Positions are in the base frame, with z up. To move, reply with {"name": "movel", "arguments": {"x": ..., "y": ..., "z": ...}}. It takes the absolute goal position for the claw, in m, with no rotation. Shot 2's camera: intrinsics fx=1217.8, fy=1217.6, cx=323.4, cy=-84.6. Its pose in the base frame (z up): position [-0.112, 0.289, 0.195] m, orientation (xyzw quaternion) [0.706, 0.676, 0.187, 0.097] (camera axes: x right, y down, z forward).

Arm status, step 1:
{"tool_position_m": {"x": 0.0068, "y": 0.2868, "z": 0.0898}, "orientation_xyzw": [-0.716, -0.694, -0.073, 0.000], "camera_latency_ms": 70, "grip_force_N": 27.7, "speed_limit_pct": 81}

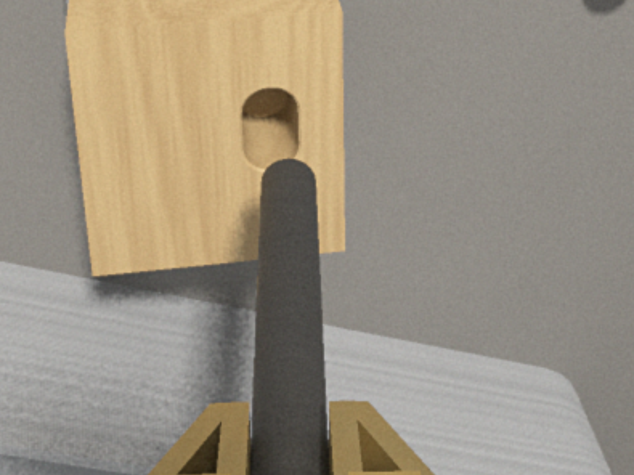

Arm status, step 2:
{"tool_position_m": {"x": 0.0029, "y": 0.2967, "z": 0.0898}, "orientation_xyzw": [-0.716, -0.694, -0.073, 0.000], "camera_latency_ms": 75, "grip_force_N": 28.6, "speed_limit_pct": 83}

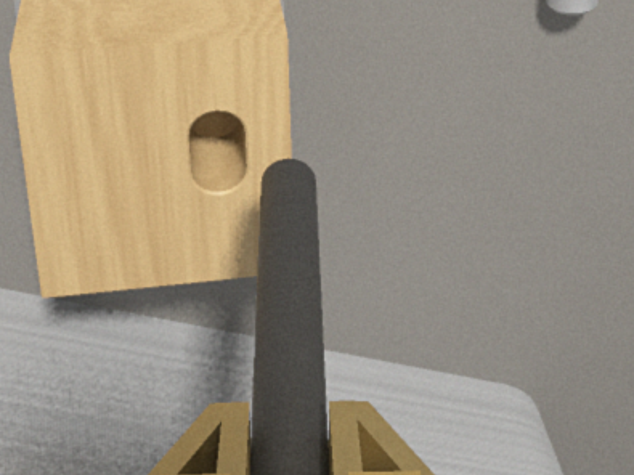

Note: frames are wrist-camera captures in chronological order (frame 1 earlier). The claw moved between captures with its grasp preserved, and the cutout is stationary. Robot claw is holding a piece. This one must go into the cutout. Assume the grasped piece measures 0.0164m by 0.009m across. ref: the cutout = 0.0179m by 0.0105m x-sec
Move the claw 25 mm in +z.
{"name": "movel", "arguments": {"x": 0.0029, "y": 0.2967, "z": 0.1148}}

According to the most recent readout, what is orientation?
[-0.716, -0.694, -0.073, 0.000]

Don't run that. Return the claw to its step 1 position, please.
{"name": "movel", "arguments": {"x": 0.0068, "y": 0.2868, "z": 0.0898}}

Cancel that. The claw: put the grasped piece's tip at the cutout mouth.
{"name": "movel", "arguments": {"x": 0.0106, "y": 0.2862, "z": 0.0623}}
